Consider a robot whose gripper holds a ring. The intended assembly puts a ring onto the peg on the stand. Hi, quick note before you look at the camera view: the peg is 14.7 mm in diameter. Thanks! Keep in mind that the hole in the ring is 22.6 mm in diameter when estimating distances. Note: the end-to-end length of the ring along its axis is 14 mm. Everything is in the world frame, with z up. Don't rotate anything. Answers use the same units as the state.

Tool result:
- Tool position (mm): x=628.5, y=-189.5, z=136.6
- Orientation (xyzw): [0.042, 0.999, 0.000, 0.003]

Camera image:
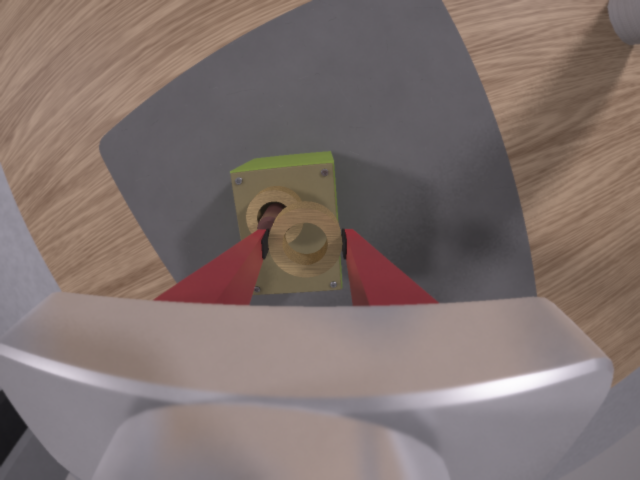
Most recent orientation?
[0.042, 0.999, 0.000, 0.003]
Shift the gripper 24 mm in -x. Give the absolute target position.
x=604.5, y=-189.5, z=136.6
